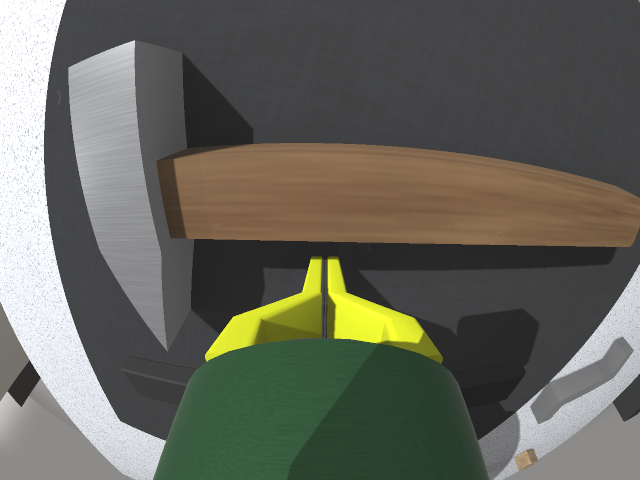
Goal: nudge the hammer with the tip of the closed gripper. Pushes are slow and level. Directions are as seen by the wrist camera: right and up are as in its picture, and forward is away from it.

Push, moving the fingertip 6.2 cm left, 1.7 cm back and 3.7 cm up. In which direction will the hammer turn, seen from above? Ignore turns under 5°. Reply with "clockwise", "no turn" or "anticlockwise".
no turn

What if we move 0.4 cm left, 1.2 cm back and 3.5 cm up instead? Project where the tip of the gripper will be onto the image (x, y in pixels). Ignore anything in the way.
[315, 188]
